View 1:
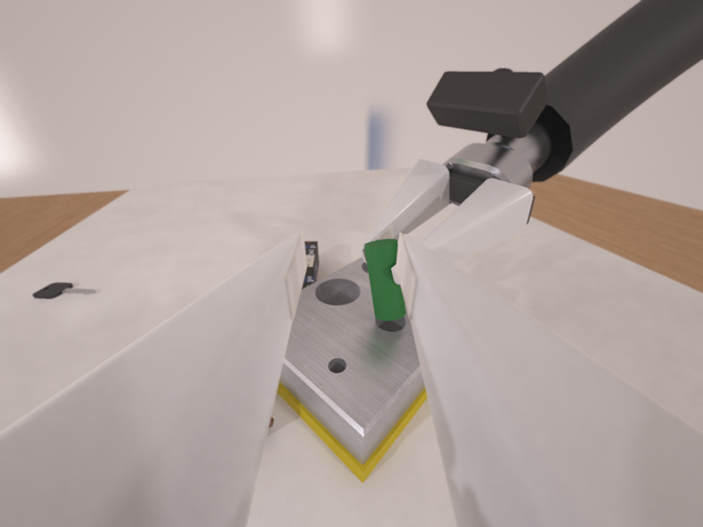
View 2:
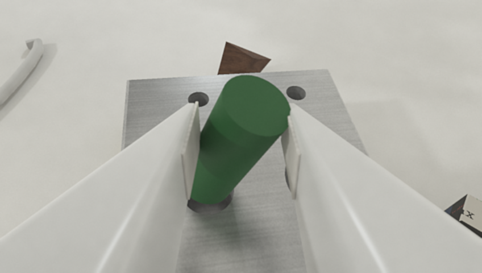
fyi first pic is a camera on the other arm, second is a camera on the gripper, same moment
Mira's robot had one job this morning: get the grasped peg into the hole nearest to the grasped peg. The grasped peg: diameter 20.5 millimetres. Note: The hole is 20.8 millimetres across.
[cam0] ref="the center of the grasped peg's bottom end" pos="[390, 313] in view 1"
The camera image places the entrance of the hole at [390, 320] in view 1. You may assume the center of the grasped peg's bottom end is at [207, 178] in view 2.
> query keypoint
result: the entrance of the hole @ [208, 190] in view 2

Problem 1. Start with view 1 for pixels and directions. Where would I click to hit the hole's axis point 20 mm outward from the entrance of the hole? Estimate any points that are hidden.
[392, 296]
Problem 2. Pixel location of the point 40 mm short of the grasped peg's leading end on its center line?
[382, 254]
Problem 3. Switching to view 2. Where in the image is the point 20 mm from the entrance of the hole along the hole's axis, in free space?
[207, 163]
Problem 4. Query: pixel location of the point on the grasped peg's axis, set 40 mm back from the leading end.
[247, 120]
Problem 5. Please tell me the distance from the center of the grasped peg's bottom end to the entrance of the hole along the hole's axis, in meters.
0.0070 m
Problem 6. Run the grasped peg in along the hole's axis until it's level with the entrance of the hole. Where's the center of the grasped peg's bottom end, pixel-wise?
[207, 187]
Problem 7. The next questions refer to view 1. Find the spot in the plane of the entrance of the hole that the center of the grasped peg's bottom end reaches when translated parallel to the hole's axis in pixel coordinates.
[389, 321]
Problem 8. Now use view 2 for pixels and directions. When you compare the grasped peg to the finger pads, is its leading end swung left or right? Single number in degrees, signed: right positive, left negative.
-22
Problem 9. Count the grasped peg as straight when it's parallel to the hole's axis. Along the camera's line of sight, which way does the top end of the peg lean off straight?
Toward the camera
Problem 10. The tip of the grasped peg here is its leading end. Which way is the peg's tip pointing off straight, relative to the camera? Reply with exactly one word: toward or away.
away
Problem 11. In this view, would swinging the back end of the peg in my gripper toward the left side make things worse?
No
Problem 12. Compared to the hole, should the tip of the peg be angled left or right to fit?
Right.
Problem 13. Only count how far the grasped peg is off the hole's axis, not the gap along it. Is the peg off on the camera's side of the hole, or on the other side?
the other side
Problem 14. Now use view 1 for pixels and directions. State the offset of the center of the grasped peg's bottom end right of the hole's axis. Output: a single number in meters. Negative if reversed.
-0.0005
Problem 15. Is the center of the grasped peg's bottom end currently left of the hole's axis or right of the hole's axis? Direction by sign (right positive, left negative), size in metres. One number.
-0.0005
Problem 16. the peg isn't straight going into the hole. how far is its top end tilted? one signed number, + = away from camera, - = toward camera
+14°
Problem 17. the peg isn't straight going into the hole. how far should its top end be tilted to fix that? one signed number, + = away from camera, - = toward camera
-14°
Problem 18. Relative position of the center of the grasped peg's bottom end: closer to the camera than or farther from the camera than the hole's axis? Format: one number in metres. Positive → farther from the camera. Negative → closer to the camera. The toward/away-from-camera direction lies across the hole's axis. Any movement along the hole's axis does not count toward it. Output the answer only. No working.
-0.0011
